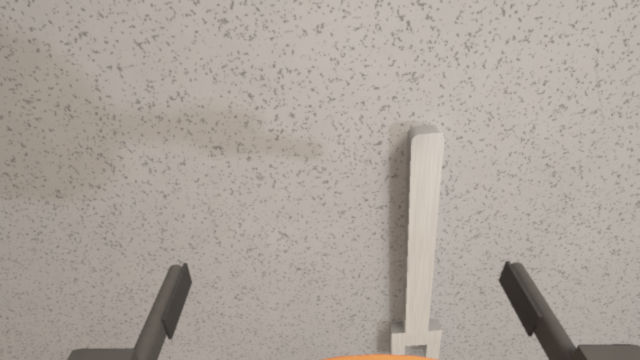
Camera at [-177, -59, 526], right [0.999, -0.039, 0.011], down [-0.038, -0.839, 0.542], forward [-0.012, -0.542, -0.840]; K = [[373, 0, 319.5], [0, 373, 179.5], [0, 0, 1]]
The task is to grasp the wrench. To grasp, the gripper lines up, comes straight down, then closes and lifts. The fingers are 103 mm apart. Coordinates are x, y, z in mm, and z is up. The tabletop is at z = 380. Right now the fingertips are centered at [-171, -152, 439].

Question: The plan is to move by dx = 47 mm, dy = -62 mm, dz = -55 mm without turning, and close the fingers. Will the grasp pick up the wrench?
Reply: Yes.

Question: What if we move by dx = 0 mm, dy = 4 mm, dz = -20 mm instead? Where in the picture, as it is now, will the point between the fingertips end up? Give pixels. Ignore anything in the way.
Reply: [342, 223]

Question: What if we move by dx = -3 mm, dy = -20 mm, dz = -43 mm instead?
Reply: [333, 232]
